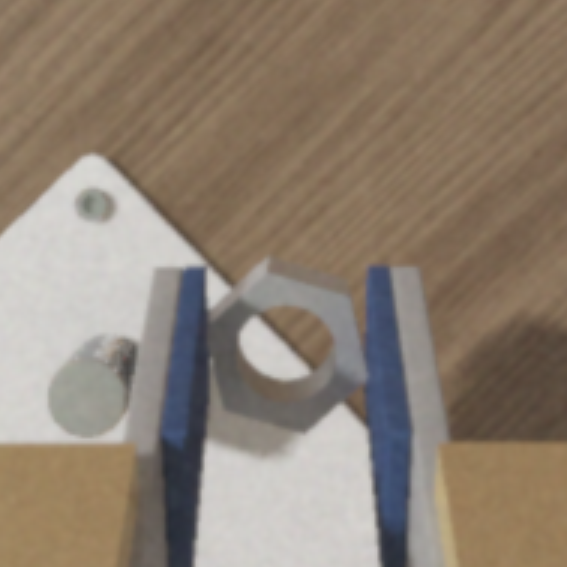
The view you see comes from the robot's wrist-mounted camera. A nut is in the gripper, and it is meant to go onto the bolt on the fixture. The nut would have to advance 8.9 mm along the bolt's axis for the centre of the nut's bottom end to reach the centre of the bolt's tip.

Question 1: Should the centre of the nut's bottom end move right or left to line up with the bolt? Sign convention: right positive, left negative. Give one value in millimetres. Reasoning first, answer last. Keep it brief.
Leading end at (287, 332), bolt at (87, 398)
Gap along the axis ≈ 8.9 mm
Pushed straight on, it lands at (286, 323)
Its miss has a component of 199.2 px right
Scale that way ≈ 8.36 px/mm
Offset = 199.2 / 8.36 = 23.8 mm
Answer: -23.8
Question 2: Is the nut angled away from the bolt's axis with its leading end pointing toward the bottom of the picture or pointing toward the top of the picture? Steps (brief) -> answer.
Leading end at (287, 332)
10 mm back along its center line: (286, 358)
If it were straight, that would be at (288, 345)
The difference has a component of 13.2 px toward the bottom of the picture
At about 9.39 px/mm, that's 13.2 / 9.39 = 1.4 mm
Its rear end leans asin(1.4 / 10) = 8° that way, so its leading end points toward the top of the picture
Answer: Up
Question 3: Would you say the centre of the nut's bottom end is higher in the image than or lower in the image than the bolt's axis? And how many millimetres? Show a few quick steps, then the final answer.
Leading end at (287, 332), bolt at (87, 398)
Gap along the axis ≈ 8.9 mm
Pushed straight on, it lands at (286, 323)
Its miss has a component of 74.7 px toward the top of the picture
Scale that way ≈ 8.34 px/mm
Offset = 74.7 / 8.34 = 9.0 mm
Answer: 9.0 mm higher
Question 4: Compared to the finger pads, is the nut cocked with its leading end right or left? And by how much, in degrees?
0 degrees
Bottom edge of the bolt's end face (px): (87, 438)
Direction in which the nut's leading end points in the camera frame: [0.01, -0.16, 0.99]
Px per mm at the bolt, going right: 8.4
